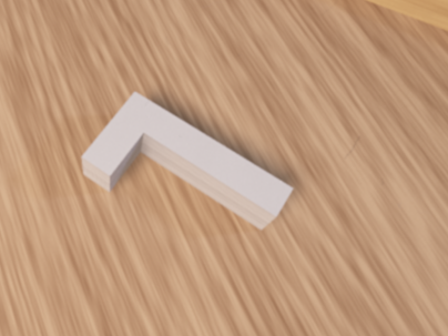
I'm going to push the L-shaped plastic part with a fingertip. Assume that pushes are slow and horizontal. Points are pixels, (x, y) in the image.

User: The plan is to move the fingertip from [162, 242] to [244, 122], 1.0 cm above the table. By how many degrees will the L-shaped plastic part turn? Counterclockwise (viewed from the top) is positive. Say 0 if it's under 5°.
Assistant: 49
